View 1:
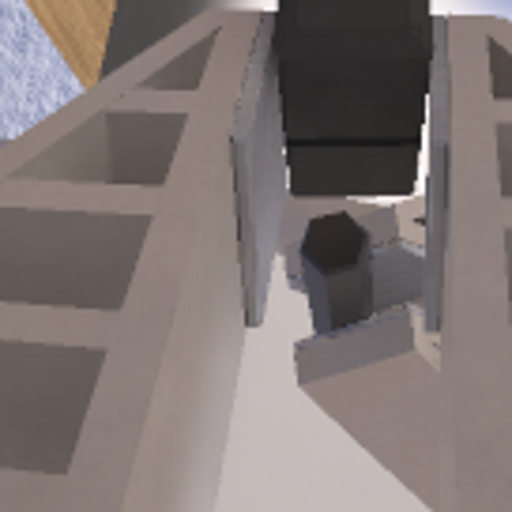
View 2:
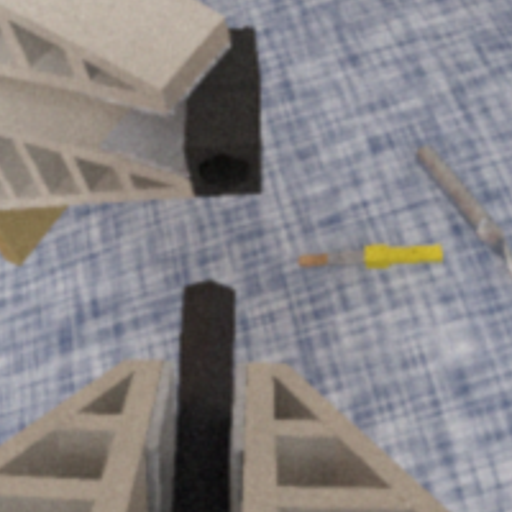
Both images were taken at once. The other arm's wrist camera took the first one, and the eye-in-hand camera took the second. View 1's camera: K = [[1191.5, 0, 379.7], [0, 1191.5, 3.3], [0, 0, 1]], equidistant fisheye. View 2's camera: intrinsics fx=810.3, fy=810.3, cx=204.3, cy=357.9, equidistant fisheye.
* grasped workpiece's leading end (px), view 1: (334, 241)
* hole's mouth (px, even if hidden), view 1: (351, 145)
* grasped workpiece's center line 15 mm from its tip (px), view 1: (340, 291)
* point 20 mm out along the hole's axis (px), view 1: (350, 234)
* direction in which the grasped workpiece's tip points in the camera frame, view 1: [0.00, -0.53, -0.85]
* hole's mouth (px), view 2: (224, 171)
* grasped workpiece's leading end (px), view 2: (208, 293)
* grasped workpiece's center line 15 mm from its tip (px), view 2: (204, 408)
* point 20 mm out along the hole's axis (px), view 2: (221, 305)
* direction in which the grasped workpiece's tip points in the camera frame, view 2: [0.03, -0.88, 0.47]
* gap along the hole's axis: 17.3 mm
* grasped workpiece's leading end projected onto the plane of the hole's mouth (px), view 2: (211, 180)
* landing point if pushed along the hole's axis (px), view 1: (333, 165)

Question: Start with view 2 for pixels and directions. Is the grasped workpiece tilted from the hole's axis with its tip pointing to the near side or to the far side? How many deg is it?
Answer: 2° to the far side

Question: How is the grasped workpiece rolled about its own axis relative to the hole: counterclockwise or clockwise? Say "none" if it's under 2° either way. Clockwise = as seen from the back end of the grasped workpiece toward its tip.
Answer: clockwise

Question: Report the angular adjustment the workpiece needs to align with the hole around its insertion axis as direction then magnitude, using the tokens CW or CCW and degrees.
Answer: CCW 13

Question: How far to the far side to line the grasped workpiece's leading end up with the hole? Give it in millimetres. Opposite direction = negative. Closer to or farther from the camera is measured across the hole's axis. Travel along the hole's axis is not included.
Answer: -1.8

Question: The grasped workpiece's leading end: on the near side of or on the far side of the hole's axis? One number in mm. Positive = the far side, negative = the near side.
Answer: 1.8

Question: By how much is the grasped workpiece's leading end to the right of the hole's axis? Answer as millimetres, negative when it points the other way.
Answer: -1.6
